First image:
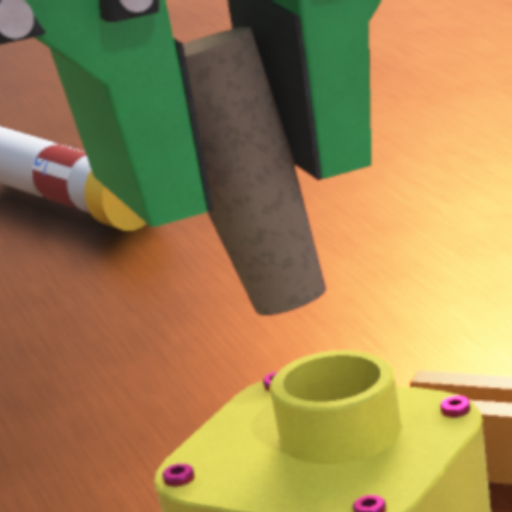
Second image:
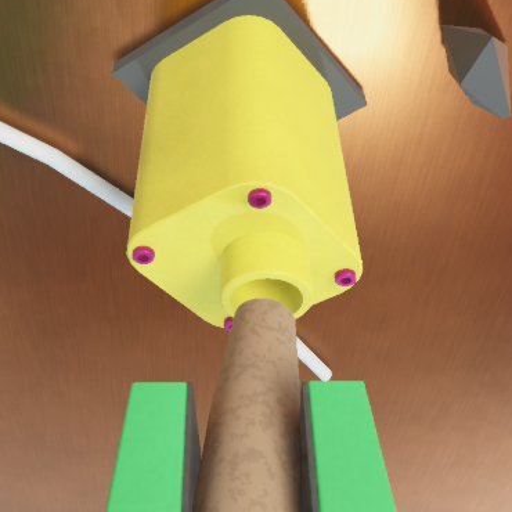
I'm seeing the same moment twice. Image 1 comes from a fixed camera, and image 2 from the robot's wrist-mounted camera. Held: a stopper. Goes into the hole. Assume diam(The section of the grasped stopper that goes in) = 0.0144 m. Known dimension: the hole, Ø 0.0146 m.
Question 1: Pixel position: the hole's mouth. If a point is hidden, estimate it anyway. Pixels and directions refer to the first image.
[331, 377]
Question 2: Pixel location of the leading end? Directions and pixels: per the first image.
[291, 299]
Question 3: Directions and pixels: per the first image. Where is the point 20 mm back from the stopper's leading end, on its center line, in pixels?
[243, 169]
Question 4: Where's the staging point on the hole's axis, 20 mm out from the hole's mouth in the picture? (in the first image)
[311, 251]
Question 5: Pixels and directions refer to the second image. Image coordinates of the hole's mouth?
[266, 300]
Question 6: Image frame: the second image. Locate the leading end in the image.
[264, 321]
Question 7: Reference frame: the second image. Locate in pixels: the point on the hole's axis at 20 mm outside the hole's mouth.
[271, 404]
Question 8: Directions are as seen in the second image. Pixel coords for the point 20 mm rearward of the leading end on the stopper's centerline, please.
[254, 425]
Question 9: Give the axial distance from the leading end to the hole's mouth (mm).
10
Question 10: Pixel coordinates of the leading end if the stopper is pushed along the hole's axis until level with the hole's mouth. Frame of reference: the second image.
[262, 273]
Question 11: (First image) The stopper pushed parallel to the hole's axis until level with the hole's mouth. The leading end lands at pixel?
[301, 358]
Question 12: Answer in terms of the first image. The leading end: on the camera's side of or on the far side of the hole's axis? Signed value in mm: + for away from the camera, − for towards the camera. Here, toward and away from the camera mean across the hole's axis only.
8
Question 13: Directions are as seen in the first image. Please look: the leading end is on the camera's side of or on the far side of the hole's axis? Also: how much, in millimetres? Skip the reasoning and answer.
8 mm to the far side
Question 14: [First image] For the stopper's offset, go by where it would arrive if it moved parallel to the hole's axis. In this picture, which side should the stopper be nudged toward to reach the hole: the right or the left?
It should be nudged toward the right.
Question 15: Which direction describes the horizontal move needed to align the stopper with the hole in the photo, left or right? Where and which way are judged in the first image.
Right
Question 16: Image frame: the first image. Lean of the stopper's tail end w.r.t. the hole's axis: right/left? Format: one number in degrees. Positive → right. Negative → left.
-10
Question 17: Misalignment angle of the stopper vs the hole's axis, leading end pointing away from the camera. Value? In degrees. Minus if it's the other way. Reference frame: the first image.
-8
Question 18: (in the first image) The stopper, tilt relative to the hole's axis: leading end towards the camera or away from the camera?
towards
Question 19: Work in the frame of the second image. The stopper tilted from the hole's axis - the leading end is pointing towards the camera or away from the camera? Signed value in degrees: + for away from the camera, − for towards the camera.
11
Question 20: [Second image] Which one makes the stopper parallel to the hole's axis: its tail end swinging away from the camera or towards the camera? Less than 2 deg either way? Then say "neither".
away
